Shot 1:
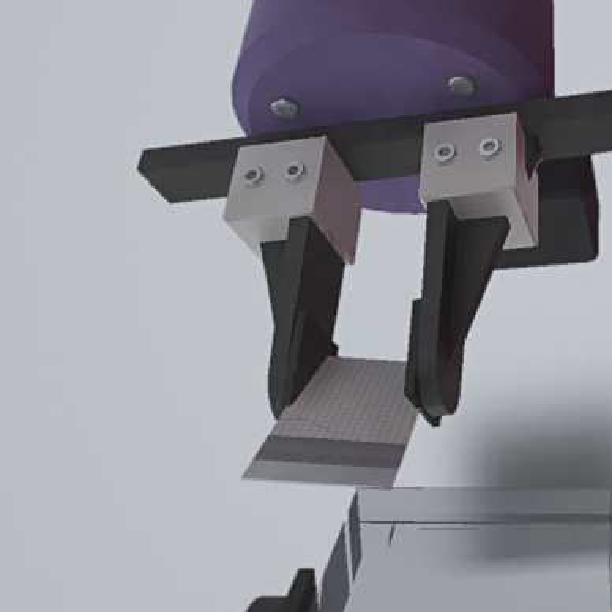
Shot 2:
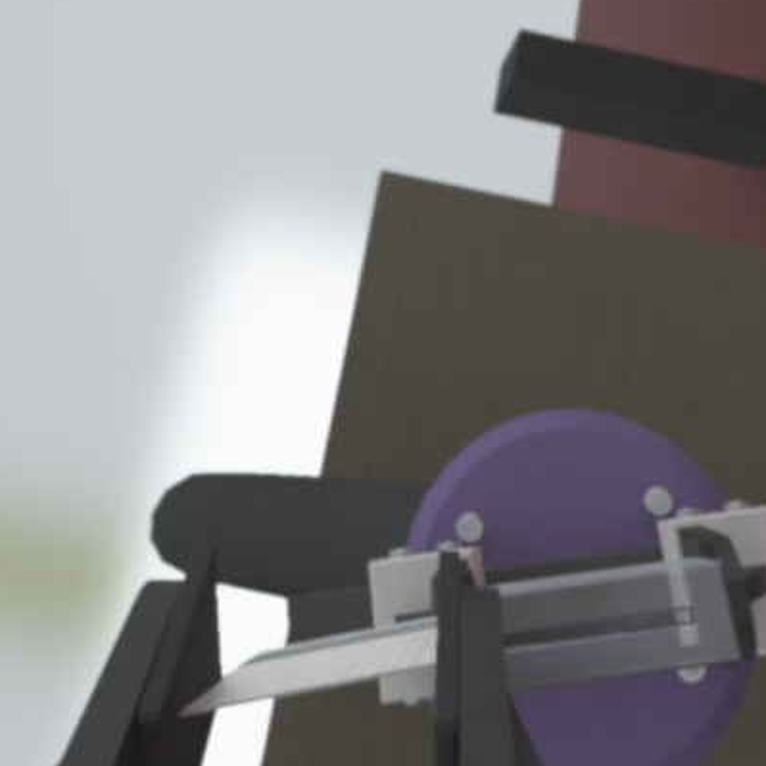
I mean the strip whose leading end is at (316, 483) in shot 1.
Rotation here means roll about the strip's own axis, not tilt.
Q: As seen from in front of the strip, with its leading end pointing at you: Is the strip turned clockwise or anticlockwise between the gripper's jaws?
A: Clockwise
